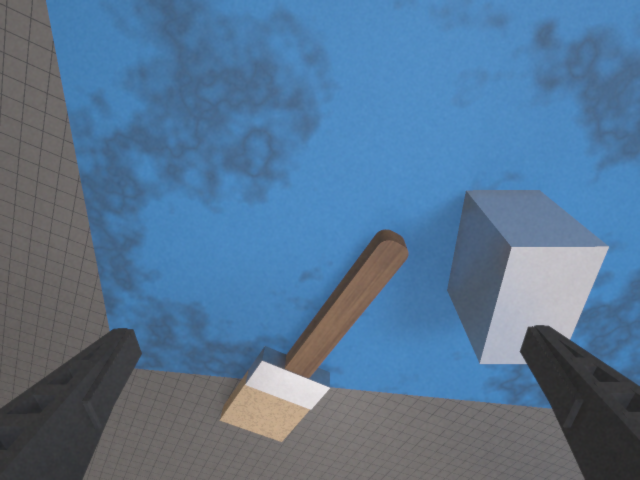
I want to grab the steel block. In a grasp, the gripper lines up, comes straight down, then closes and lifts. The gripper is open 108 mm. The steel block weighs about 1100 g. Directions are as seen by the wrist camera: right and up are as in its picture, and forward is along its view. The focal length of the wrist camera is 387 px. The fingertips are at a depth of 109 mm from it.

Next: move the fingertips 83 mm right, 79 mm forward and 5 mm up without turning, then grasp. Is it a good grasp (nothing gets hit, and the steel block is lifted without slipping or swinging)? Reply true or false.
true

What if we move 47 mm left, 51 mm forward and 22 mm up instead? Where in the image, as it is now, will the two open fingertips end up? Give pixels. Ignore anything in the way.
(83, 256) and (343, 254)

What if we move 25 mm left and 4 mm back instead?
(38, 344) and (436, 342)
